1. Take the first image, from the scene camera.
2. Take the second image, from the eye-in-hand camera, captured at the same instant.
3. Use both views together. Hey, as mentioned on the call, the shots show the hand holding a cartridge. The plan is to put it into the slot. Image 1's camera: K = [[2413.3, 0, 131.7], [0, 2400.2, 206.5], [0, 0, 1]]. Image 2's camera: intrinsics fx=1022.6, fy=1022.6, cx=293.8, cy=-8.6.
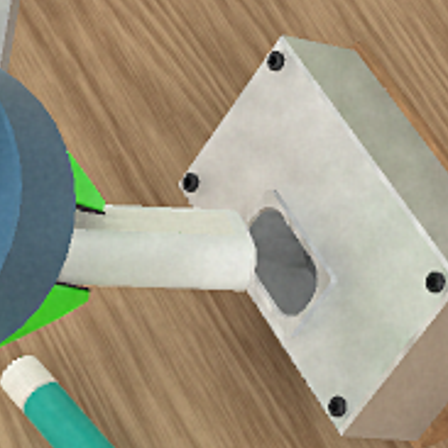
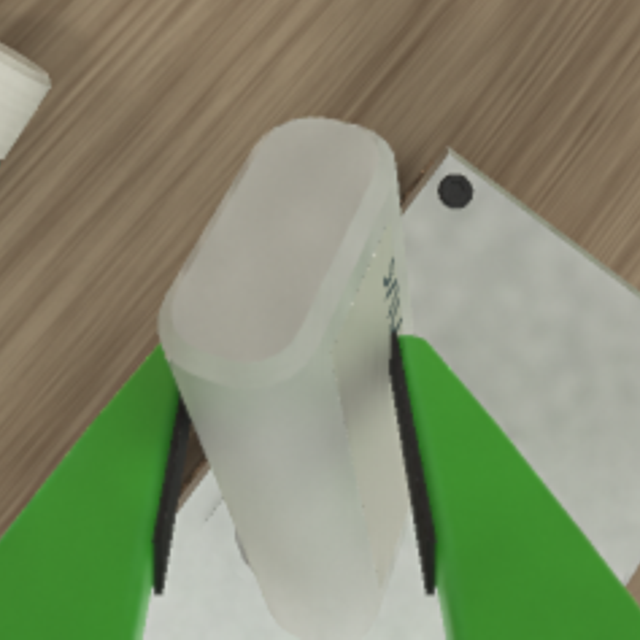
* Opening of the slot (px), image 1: [278, 262]
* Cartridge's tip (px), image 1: [245, 250]
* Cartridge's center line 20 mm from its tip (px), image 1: [172, 247]
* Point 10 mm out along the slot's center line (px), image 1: [251, 258]
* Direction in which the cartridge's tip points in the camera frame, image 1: [0.98, 0.04, 0.17]
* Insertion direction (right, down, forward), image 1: [0.76, 0.11, 0.64]
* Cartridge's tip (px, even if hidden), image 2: [350, 525]
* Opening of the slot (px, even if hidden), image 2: [336, 479]
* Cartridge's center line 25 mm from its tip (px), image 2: [328, 433]
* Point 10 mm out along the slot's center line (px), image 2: [334, 488]
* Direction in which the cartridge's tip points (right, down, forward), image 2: [0.13, 0.76, 0.64]
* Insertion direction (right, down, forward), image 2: [0.05, 0.33, 0.94]
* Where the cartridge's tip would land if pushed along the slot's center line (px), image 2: [350, 506]
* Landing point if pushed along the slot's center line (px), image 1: [288, 255]

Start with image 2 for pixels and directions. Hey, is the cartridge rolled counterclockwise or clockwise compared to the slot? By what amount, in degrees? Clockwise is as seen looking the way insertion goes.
17° counterclockwise

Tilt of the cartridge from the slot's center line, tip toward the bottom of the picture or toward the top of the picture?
Down

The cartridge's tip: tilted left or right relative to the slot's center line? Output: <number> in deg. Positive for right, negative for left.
5

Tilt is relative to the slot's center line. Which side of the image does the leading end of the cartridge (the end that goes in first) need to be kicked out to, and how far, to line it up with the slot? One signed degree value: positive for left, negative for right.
5°

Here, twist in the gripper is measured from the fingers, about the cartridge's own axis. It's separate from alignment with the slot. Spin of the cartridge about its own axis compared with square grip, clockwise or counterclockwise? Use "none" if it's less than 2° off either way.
Clockwise

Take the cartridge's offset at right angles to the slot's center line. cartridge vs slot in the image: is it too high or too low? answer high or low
low

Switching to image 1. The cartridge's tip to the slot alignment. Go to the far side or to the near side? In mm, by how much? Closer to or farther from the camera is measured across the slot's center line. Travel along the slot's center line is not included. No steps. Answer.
3.6 mm to the far side

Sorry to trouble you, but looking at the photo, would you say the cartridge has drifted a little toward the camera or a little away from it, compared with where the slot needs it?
toward
